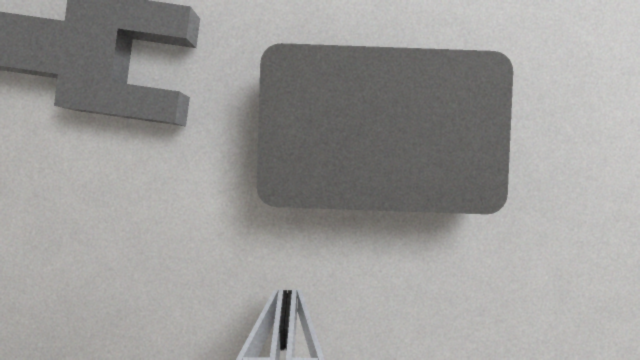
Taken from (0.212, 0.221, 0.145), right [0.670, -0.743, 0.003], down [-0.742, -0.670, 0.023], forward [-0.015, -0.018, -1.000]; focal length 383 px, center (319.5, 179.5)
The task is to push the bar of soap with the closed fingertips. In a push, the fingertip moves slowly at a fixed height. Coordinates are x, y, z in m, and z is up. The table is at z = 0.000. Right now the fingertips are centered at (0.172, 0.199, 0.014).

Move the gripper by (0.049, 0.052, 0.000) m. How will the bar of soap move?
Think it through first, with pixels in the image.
The push goes from (288, 300) to (270, 91).
In the image, it goes mostly up.
The center of mass is at (378, 133).
The push's line passes left of the center of mass.
Pushing up, left of the center of mass, turns it clockwise.
Answer: It slides, and turns clockwise by about 40° (seen from above).

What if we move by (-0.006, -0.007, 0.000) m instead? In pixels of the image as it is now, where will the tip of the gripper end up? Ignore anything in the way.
(292, 326)
